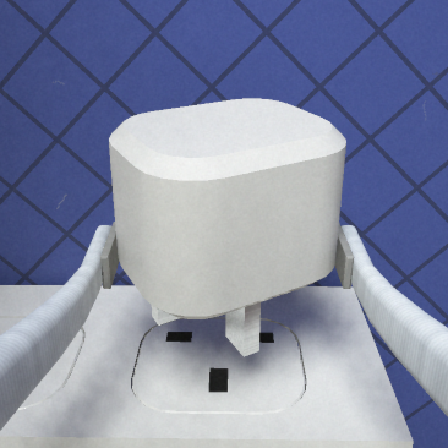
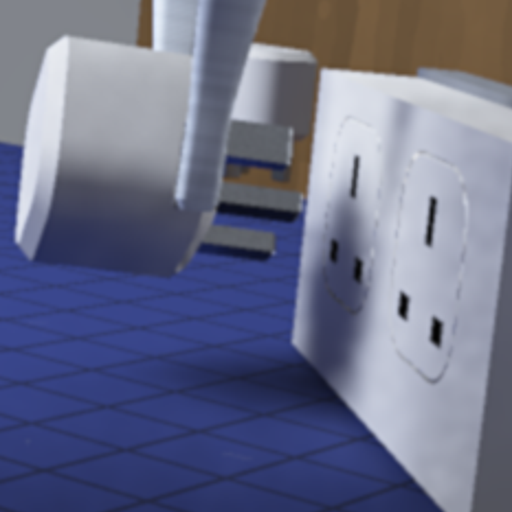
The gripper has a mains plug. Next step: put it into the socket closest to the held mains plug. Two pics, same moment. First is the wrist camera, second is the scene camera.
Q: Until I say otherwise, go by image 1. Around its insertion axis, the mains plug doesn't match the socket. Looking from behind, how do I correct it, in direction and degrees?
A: Clockwise by 30°

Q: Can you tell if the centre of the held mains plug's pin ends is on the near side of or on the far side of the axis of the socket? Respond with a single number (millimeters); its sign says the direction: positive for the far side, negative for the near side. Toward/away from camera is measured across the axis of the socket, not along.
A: -4.7

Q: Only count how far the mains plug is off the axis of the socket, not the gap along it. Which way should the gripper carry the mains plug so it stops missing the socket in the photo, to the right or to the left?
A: It should carry it to the left.

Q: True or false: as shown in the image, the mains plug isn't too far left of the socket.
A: True

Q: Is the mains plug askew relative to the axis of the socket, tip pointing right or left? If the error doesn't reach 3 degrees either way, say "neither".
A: neither

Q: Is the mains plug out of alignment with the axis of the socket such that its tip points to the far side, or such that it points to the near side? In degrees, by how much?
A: 3 degrees to the far side

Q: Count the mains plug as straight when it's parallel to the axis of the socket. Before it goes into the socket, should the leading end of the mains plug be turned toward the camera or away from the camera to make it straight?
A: toward
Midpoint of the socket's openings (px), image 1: [219, 359]
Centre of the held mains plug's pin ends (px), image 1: [225, 326]
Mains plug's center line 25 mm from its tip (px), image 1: [226, 233]
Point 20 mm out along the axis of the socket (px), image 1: [218, 290]
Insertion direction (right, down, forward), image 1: [0.01, 0.94, 0.33]
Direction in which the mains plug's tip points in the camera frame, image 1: [0.00, 0.92, 0.38]
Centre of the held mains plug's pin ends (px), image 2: [287, 184]
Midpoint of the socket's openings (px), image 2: [350, 213]
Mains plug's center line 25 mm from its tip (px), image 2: [163, 166]
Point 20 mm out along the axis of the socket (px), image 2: [252, 206]
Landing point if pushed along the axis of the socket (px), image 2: [351, 189]
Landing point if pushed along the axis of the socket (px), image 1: [226, 372]
